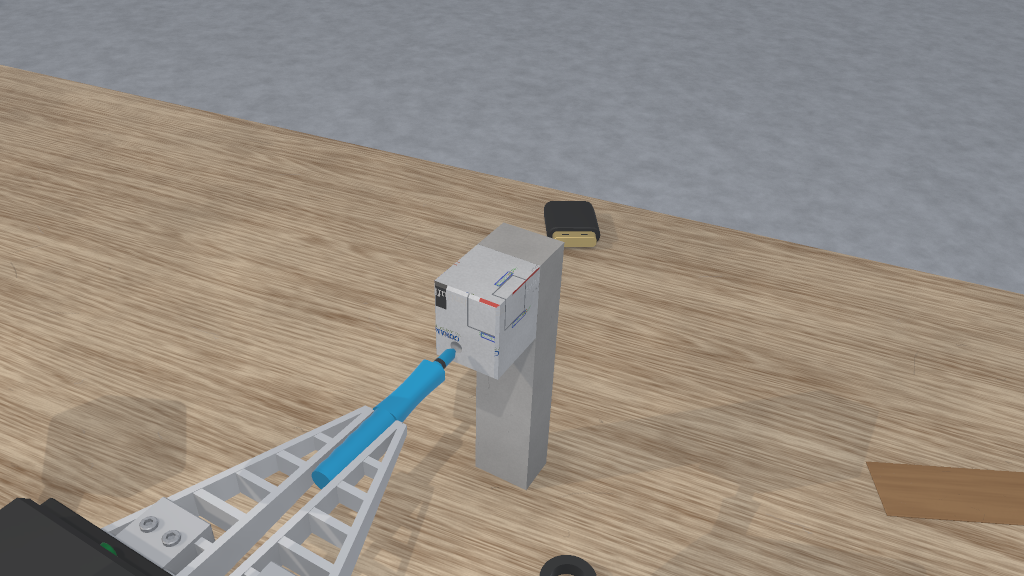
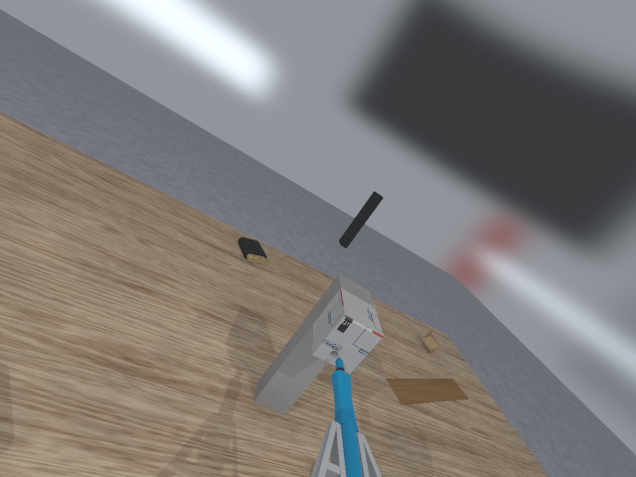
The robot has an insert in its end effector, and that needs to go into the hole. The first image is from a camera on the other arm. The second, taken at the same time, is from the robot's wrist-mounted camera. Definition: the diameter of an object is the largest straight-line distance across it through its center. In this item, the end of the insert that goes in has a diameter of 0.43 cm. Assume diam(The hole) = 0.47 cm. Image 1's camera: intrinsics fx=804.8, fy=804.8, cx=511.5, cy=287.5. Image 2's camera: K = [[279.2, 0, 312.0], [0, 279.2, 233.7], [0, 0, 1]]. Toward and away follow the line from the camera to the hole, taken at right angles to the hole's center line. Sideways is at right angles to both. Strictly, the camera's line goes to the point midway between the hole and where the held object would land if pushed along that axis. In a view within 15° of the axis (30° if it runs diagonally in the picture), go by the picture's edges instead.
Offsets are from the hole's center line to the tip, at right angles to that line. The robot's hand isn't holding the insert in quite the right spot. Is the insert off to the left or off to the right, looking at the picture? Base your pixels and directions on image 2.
It's off to the right.
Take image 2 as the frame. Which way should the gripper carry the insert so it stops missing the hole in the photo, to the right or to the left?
It should carry it to the left.
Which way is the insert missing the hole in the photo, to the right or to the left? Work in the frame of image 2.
It's missing it to the right.
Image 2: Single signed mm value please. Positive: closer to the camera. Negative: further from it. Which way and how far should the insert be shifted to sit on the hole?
-1
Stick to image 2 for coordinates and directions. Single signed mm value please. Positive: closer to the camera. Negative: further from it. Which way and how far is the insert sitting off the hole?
1
